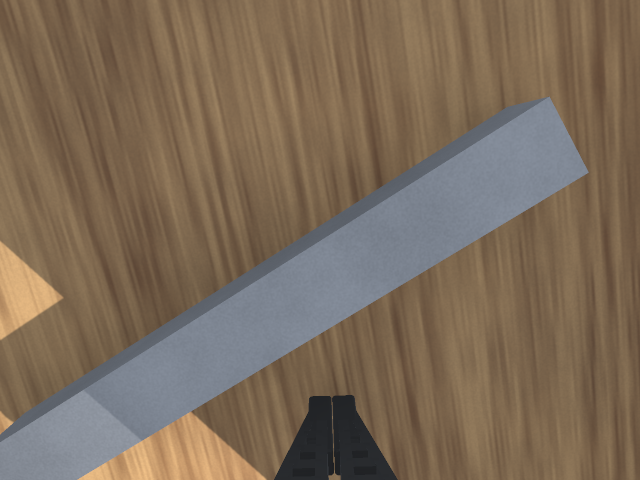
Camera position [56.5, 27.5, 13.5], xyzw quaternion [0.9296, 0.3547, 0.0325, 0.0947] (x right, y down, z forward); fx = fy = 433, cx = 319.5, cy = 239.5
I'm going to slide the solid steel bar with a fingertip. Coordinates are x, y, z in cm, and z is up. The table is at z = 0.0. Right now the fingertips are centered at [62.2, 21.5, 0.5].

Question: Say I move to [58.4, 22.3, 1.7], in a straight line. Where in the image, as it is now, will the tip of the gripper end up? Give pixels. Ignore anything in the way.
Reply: [253, 332]

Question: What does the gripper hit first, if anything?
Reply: The solid steel bar

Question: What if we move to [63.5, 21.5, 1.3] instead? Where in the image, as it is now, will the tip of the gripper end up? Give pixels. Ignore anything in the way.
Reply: [362, 445]
